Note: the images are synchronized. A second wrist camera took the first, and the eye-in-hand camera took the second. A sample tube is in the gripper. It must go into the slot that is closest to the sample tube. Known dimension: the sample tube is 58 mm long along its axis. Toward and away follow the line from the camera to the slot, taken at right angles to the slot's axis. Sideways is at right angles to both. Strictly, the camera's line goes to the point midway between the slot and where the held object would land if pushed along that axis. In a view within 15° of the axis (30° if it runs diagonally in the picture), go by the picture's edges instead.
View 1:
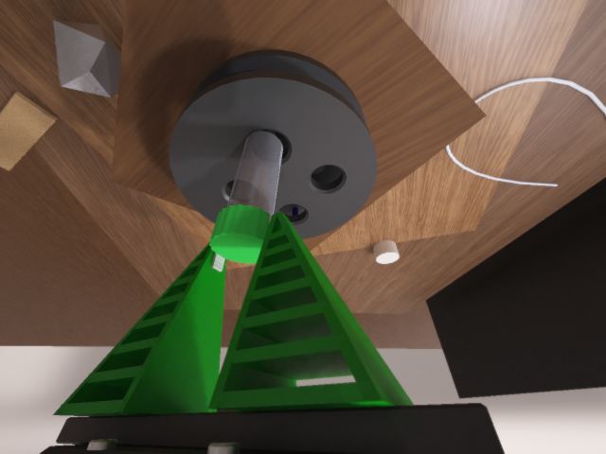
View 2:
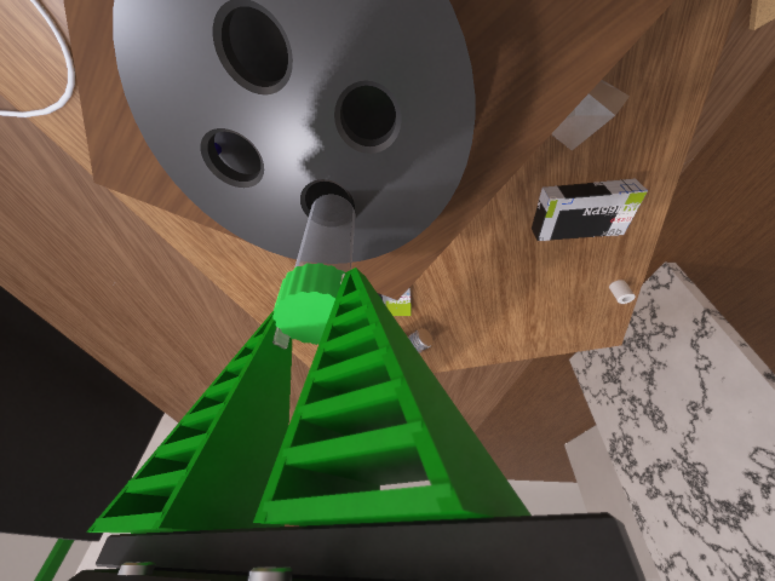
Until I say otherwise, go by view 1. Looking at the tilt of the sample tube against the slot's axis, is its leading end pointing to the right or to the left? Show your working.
Leading end at (264, 146)
50 mm back along its center line: (246, 230)
If it were straight, that would be at (254, 225)
The difference has a component of 7.6 px to the left
At about 2.75 px/mm, that's 7.6 / 2.75 = 2.8 mm
Its back end leans asin(2.8 / 50) = 3° that way, so its leading end points to the right
=> Right
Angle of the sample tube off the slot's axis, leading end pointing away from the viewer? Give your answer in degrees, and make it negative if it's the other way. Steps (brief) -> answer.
Leading end at (264, 146)
50 mm back along its center line: (246, 230)
If it were straight, that would be at (254, 225)
The difference has a component of 6.0 px away from the viewer
At about 1.61 px/mm, that's 6.0 / 1.61 = 3.7 mm
Its back end leans asin(3.7 / 50) = 4° that way, so its leading end points toward the viewer
=> -4
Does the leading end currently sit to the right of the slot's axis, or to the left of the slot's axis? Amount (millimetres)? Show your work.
Leading end at (264, 146), slot at (269, 149)
Gap along the axis ≈ 2.0 mm
Pushed straight in, it lands at (265, 143)
Its miss has a component of 5.5 px to the left
Scale that way ≈ 2.02 px/mm
Offset = 5.5 / 2.02 = 2.7 mm
=> Left, 2.7 mm
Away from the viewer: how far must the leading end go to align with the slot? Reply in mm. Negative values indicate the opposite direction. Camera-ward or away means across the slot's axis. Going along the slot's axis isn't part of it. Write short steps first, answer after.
View 1: leading end at (264, 146), slot at (269, 149)
View 2: leading end at (333, 213), slot at (327, 204)
Let g be the gap along the axis, d the offset away from view 1's camera, and s the offset to the right in view 1
s ≈ -2.7 mm
In view 1 it looks -1.1 mm out along the axis: 0.57 g + 0.82 d + 0.02 s = -1.1
In view 2 it looks 2.7 mm out along the axis: 0.56 g - 0.8 d + 0.2 s = 2.7
Solving: g = 2.0 mm, d = -2.7 mm
=> 2.7
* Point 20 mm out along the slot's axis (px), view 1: (267, 174)
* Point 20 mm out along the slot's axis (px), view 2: (319, 234)
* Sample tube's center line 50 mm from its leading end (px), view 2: (318, 299)
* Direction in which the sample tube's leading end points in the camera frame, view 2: [-0.04, -0.69, 0.72]
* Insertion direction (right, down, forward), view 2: [0.03, -0.74, 0.67]
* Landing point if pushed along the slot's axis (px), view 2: (334, 210)
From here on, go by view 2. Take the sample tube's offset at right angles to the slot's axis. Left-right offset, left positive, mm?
-3.2 mm
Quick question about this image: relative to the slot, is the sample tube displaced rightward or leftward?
It's displaced rightward.
